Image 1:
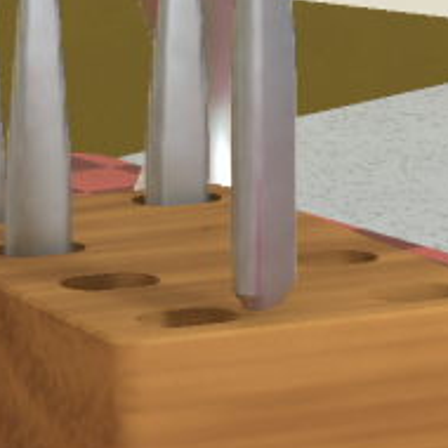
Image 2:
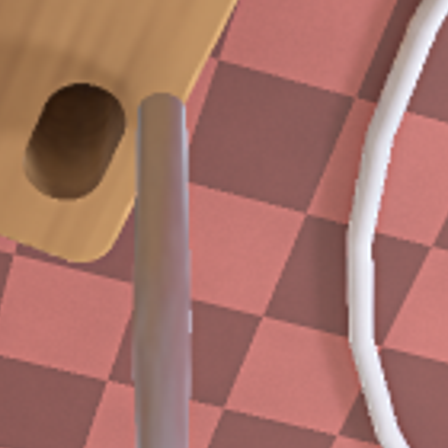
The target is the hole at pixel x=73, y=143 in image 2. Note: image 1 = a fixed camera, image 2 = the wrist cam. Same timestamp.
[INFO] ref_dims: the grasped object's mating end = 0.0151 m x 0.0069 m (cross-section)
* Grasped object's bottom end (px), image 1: [264, 305]
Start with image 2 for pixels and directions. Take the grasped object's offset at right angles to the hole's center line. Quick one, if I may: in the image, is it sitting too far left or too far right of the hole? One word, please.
right
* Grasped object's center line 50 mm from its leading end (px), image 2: [161, 354]
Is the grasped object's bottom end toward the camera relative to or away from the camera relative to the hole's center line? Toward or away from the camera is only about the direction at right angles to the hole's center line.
Toward
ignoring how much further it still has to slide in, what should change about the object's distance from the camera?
make it farther
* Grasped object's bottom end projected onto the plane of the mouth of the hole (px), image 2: [162, 111]
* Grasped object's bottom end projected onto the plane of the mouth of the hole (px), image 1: [263, 323]
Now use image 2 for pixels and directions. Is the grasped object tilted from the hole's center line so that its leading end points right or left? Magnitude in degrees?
Left, 2°
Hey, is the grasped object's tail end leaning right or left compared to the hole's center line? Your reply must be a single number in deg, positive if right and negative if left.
2
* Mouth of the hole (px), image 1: [188, 317]
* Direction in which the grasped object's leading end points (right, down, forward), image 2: [0.00, -0.67, 0.75]
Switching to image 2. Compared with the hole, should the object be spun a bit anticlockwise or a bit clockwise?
clockwise
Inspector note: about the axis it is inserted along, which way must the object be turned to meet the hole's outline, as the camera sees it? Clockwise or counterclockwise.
clockwise
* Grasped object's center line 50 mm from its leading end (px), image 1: [262, 46]
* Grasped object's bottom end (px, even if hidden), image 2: [161, 122]
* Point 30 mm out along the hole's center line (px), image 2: [56, 256]
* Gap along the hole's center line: 3.6 mm
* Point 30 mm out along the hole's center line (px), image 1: [190, 162]
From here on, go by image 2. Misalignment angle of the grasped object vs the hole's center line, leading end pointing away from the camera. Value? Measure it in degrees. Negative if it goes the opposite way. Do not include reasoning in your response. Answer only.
-4
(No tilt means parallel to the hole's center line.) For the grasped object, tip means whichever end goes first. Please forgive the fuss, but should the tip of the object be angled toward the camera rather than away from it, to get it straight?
No
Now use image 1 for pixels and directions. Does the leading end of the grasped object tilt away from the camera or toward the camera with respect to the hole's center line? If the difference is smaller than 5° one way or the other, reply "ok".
ok
